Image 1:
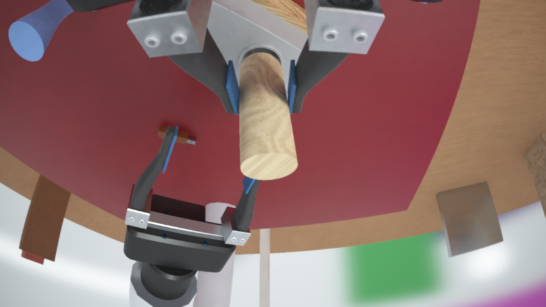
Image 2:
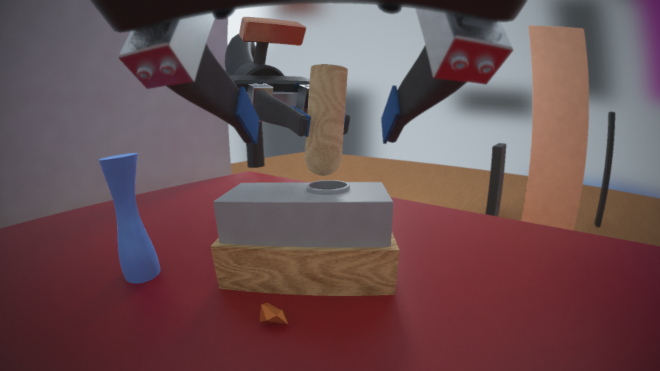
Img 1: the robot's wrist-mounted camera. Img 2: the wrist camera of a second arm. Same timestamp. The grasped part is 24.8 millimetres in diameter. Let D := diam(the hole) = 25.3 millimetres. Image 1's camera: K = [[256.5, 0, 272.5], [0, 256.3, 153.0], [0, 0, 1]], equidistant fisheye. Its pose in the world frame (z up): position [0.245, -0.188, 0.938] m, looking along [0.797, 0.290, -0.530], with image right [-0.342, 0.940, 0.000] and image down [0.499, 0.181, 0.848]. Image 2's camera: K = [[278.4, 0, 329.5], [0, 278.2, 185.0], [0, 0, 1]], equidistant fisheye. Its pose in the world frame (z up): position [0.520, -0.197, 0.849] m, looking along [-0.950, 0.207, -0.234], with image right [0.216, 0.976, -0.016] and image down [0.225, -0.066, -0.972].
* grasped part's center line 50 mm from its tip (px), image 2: (326, 101)
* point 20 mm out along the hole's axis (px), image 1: (260, 84)
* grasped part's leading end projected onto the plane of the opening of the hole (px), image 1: (260, 55)

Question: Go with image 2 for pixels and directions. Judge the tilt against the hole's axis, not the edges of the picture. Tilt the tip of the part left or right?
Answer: Right

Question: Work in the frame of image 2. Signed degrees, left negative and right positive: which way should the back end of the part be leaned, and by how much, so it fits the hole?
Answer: -5°

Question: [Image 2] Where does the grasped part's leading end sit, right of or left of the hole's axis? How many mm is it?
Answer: left, 3.9 mm
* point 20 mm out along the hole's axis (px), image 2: (327, 154)
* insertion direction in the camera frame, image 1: [0.00, -0.85, 0.53]
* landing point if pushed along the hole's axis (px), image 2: (322, 183)
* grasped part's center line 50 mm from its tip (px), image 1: (265, 125)
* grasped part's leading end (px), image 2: (321, 175)
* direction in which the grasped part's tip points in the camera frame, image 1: [-0.09, -0.85, 0.51]

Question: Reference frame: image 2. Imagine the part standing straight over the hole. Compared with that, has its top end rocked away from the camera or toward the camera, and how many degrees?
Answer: Away from the camera, 2 degrees.

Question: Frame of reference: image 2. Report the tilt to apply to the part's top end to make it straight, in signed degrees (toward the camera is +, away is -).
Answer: +2°
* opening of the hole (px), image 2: (327, 184)
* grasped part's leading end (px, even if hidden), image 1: (259, 60)
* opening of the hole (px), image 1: (261, 63)

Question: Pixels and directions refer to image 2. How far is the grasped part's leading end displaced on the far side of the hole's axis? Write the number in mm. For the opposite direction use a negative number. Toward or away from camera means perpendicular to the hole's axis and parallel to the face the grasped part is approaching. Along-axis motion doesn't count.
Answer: 5.5
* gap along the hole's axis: 5.5 mm

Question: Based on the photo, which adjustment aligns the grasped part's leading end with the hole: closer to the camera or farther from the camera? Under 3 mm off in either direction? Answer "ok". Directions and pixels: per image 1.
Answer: farther

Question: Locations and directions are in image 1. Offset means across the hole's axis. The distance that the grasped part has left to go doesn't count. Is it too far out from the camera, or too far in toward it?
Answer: Too far in toward the camera, 6.7 mm.

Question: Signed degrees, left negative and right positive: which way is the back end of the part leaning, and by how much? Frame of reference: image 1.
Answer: +5°

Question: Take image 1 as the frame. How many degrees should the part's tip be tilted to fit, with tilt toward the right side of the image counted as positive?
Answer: 5°
